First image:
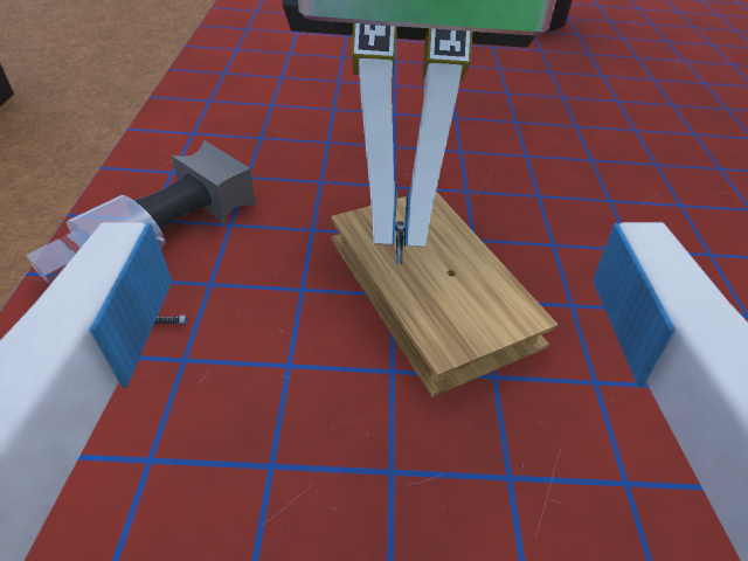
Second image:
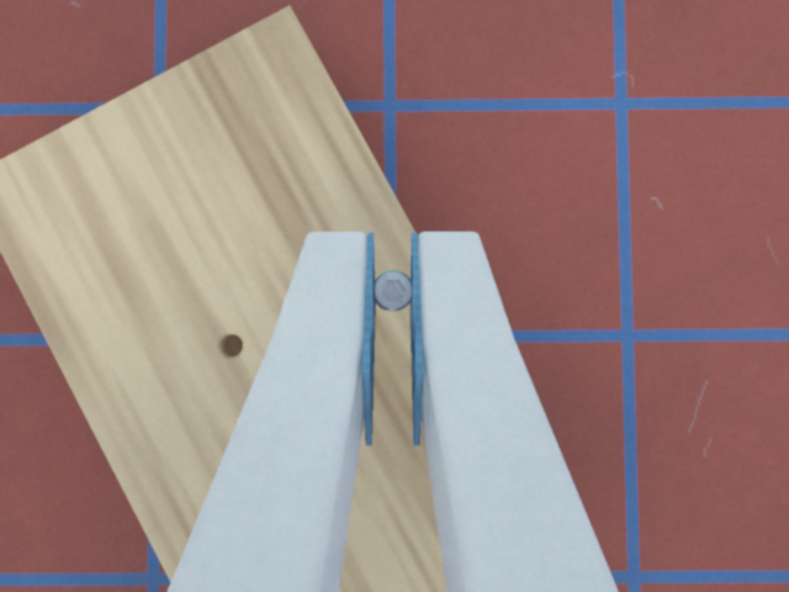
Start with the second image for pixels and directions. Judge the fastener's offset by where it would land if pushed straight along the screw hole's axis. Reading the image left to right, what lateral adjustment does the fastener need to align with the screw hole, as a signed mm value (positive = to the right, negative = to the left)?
-25 mm
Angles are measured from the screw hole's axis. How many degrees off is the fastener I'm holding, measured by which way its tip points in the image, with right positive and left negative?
-3°
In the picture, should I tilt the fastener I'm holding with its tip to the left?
No
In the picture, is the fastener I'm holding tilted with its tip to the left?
Yes
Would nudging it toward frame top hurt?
Yes
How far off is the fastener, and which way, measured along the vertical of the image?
6 mm toward the top
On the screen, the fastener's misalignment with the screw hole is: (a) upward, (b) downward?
(a) upward
